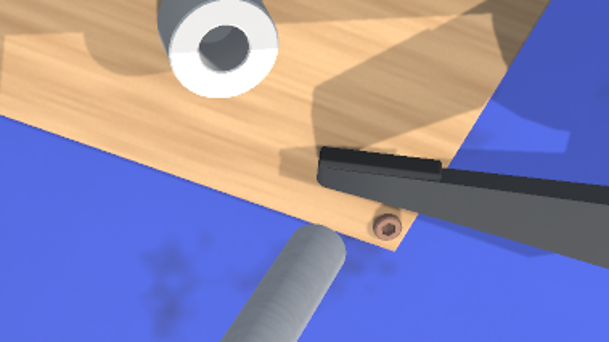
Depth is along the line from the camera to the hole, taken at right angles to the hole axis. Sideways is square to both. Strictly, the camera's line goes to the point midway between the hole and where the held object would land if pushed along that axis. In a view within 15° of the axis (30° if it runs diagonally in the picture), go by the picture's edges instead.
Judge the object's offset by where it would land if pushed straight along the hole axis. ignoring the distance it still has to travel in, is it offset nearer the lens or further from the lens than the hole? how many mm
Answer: further from the lens, 1.4 mm
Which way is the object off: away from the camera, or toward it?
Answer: away
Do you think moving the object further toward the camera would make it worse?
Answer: No
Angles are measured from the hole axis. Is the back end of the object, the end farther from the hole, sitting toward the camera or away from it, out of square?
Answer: Toward the camera
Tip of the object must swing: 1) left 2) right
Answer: 1
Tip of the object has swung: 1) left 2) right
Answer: 2
